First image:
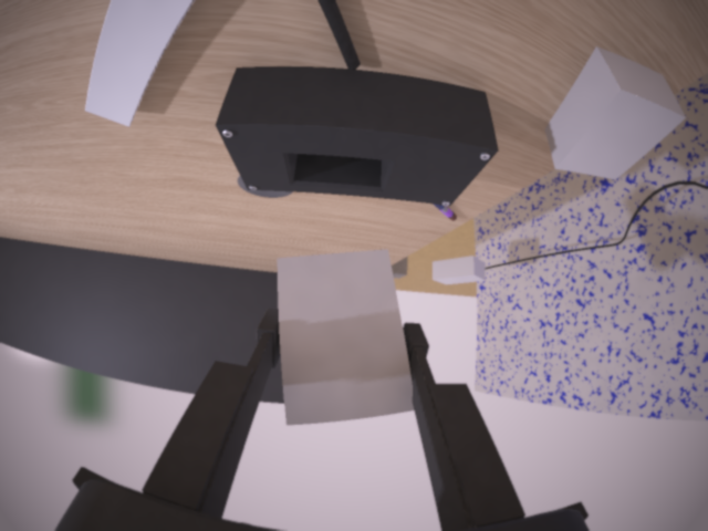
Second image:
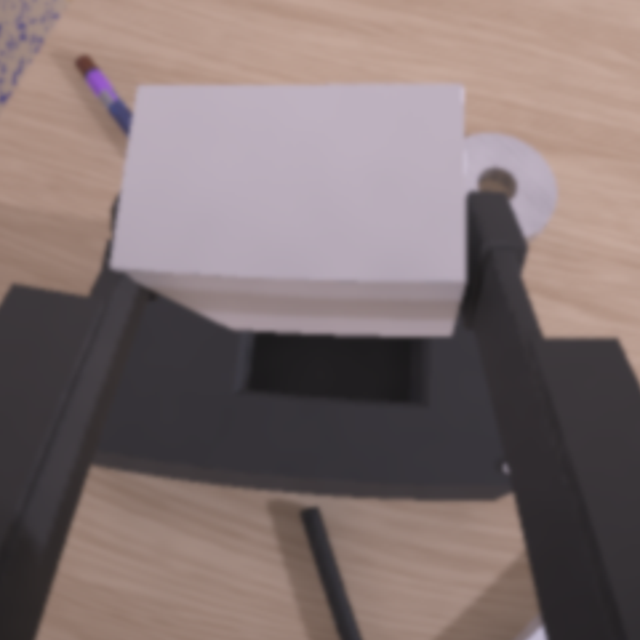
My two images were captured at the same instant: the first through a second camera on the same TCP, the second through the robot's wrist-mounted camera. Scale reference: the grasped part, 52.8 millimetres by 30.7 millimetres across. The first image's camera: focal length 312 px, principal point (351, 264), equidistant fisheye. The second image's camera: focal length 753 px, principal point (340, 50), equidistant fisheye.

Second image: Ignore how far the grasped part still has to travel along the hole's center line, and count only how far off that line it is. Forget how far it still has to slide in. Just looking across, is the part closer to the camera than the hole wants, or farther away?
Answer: farther away
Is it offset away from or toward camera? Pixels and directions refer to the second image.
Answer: Away
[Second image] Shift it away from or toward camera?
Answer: Toward
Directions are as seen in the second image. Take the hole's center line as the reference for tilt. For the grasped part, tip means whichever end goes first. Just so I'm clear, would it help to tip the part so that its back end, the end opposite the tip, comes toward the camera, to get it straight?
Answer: No
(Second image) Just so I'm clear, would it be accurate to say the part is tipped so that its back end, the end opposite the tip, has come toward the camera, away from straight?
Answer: Yes
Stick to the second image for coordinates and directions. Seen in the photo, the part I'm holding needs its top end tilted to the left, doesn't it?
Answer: No
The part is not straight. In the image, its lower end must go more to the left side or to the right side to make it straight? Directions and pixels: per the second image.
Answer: left
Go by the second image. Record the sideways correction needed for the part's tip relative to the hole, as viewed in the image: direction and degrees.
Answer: Left, 8°
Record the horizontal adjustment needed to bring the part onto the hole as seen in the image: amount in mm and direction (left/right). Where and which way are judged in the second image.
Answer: 2 mm right
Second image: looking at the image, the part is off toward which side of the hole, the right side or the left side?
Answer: the left side
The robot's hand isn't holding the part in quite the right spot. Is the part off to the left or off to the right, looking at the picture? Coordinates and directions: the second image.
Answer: It's off to the left.
